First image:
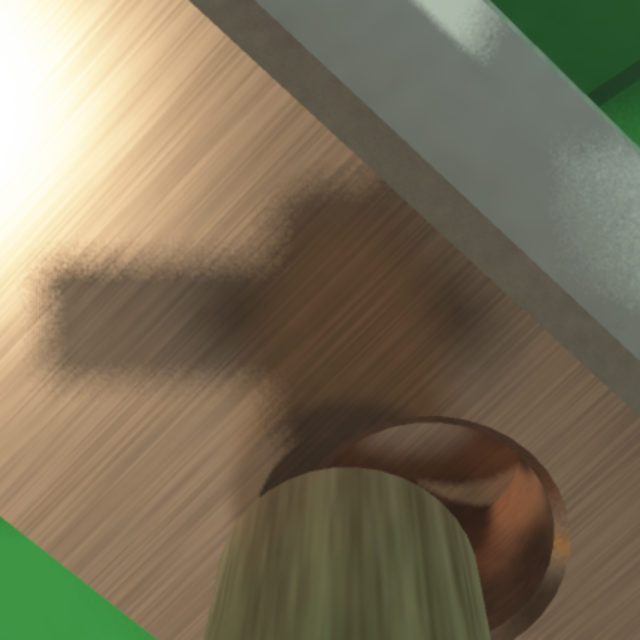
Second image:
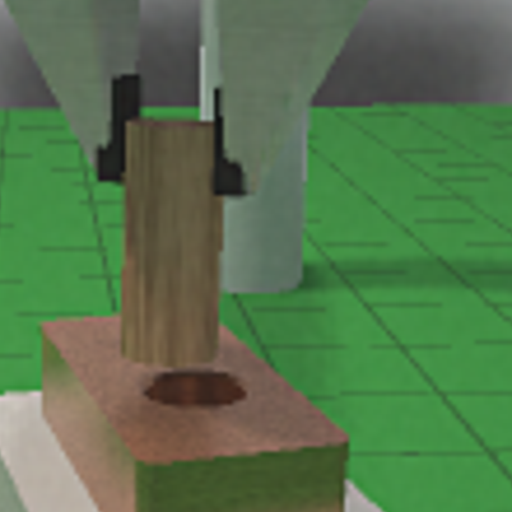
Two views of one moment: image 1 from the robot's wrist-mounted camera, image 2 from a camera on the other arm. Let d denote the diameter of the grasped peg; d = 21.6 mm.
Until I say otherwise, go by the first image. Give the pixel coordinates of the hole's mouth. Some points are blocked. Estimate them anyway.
(428, 545)
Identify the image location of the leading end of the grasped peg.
(347, 588)
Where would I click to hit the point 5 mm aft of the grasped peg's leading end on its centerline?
(347, 622)
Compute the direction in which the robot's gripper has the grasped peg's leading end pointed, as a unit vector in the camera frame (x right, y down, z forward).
[0.01, -0.22, 0.98]
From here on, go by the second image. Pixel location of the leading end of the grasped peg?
(168, 353)
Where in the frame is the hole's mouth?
(195, 388)
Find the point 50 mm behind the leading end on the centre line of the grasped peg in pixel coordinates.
(176, 123)
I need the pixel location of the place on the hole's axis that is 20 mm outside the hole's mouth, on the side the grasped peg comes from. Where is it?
(197, 300)
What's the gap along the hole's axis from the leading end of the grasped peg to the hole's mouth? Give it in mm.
6.7 mm
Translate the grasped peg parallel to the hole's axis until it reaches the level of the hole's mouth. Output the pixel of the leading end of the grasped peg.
(168, 382)
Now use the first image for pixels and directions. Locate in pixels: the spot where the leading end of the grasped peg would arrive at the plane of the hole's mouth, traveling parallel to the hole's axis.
(347, 543)
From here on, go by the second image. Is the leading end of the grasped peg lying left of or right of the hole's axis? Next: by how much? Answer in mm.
left, 6.1 mm
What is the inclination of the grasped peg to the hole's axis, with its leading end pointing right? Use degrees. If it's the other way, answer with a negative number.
-1
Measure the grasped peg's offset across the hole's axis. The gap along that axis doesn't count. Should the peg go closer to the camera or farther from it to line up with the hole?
Closer
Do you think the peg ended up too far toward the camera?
No
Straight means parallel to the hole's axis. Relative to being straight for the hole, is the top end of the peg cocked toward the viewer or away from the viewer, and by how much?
Away from the viewer, 3°
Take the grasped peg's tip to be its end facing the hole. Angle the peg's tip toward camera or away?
away
